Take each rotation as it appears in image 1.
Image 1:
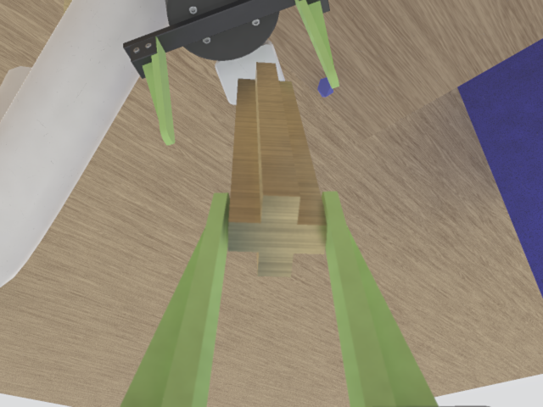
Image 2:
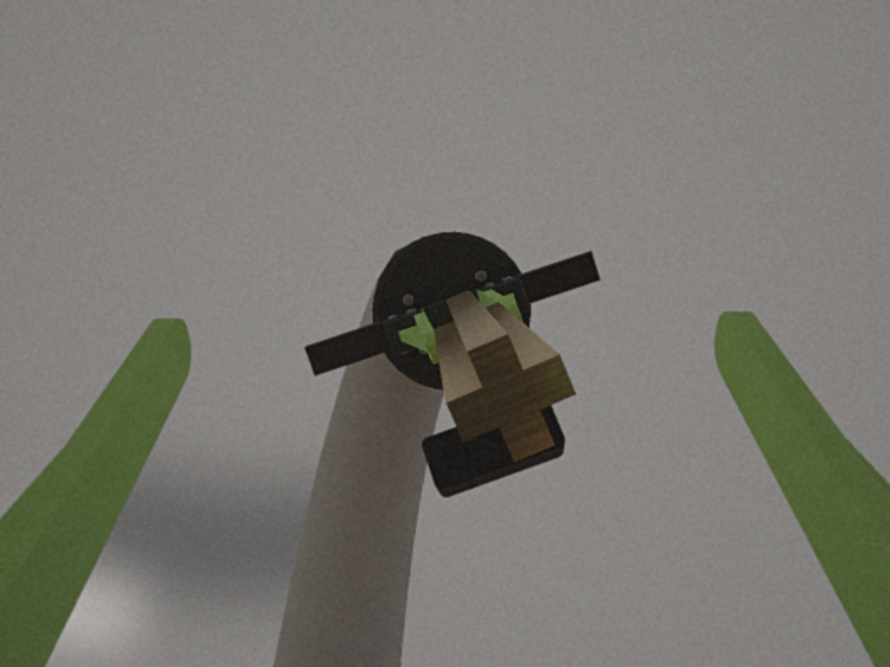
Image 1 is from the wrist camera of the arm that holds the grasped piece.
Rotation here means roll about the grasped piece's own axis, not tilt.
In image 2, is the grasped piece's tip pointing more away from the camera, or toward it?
toward
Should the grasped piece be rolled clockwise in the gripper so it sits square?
no
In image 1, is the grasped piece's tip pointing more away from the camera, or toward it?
away
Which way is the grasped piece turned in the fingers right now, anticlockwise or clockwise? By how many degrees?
clockwise, 4.9°
